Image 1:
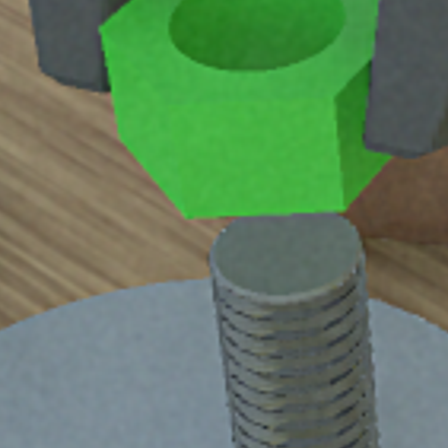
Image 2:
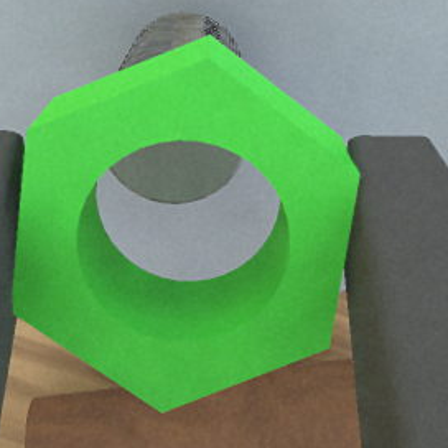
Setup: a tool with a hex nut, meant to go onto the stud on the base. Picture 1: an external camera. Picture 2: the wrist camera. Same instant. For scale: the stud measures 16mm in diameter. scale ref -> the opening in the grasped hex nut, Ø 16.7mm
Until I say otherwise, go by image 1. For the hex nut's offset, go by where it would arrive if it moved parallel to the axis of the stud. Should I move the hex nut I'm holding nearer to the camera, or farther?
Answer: I should move it nearer.
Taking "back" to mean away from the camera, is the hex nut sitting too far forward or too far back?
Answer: too far back
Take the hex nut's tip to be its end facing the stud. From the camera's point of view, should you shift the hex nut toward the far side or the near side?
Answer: The near side
